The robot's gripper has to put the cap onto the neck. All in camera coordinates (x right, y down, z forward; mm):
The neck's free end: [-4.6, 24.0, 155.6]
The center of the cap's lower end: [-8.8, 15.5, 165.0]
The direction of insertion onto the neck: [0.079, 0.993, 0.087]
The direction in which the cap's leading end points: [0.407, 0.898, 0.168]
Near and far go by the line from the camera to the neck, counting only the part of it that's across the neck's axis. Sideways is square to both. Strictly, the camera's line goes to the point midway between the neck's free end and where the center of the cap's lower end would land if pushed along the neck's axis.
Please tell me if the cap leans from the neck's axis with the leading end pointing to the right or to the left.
Right
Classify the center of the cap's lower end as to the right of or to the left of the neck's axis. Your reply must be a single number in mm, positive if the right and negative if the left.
-3.0
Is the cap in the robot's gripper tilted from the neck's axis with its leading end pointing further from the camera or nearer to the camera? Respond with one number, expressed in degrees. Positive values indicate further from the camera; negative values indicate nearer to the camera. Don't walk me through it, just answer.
4
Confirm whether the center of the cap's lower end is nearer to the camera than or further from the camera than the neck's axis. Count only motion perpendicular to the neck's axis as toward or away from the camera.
Further
